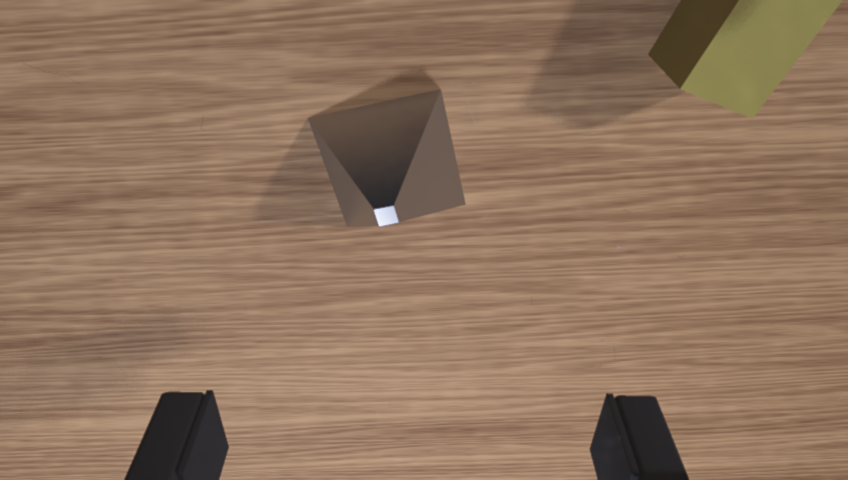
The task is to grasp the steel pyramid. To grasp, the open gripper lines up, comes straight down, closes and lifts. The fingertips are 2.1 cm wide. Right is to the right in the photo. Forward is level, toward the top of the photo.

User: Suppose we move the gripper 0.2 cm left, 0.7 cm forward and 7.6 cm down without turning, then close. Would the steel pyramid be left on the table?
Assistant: Yes

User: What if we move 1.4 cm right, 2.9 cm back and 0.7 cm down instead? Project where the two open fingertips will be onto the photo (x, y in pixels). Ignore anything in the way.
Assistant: [302, 464] and [624, 466]

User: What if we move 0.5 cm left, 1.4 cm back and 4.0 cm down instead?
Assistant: [248, 338] and [540, 341]
